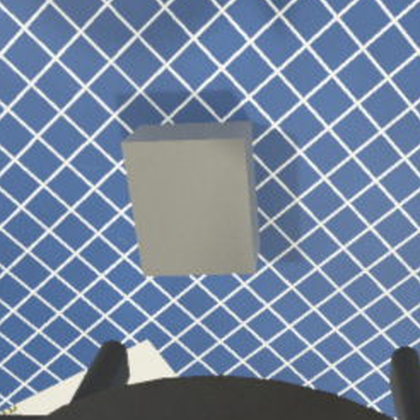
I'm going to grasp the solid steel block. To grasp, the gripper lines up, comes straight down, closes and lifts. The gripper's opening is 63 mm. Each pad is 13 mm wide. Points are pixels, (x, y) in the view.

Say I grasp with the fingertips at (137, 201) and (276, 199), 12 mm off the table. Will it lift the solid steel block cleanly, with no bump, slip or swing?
Yes
